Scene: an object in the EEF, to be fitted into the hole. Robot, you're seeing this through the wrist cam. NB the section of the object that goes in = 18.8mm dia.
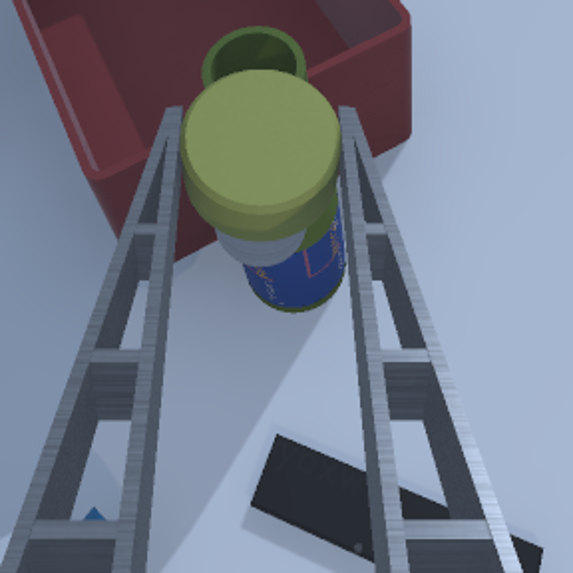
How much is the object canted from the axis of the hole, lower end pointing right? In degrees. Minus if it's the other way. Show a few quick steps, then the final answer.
Lower end at x=260, y=221
30 mm back along its center line: x=260, y=142
If it were straight, that would be at x=239, y=137
The difference has a component of 20.1 px right
At about 6.1 px/mm, that's 20.1 / 6.1 = 3.3 mm
Its back end leans asin(3.3 / 30) = 6° that way, so its lower end points left
Answer: -6
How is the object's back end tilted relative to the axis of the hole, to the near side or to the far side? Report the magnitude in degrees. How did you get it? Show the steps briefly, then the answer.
If it were straight, the object would be seen about 27° from end-on
It's seen about 24° from end-on
Its back end leans 27 - 24 = 3° to the near side, so its lower end points to the far side
Answer: near side, 3°
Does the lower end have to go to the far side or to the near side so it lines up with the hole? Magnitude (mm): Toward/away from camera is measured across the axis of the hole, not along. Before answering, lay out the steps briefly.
Lower end at x=260, y=221, hole at x=253, y=68
Gap along the axis ≈ 6.7 mm
Pushed straight in, it lands at x=264, y=237
Its miss has a component of 166.8 px to the near side
Scale that way ≈ 4.24 px/mm
Offset = 166.8 / 4.24 = 39.3 mm
Answer: far side, 39.3 mm
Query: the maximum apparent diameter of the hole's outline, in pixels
87 px
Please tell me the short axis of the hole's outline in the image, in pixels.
71 px
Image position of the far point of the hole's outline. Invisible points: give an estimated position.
x=245, y=34
